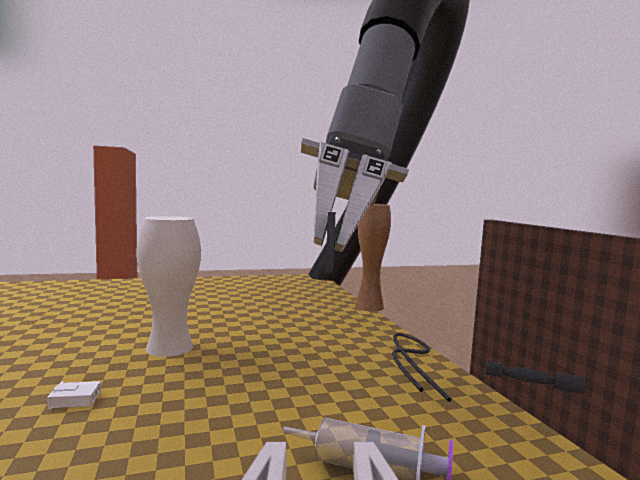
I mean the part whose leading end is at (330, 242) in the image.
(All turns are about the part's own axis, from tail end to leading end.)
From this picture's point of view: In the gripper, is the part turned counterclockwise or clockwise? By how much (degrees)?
Counterclockwise, 14.0°
